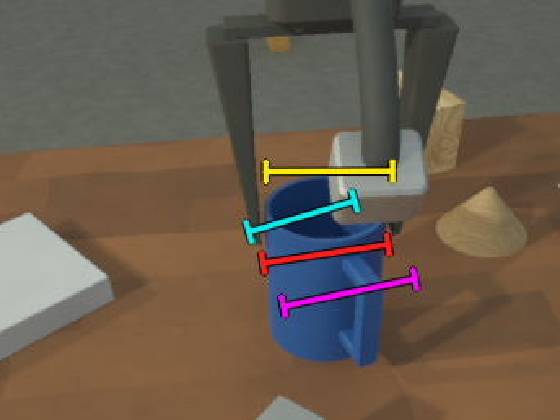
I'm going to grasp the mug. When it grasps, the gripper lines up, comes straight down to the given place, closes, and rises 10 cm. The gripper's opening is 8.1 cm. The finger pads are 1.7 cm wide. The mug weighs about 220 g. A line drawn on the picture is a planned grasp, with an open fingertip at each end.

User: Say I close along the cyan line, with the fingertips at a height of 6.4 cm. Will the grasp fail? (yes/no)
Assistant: yes
